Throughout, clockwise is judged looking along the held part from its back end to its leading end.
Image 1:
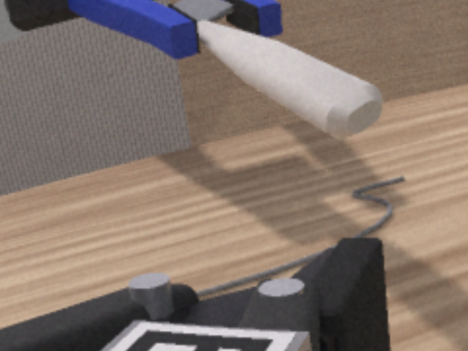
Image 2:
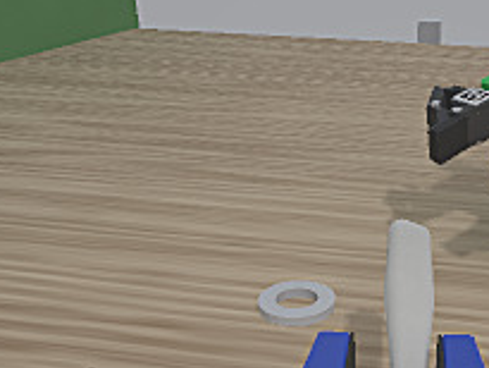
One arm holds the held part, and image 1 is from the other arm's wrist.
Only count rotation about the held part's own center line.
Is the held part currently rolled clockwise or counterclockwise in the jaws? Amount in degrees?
18° clockwise

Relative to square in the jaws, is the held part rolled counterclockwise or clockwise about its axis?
clockwise

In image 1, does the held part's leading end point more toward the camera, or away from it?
toward
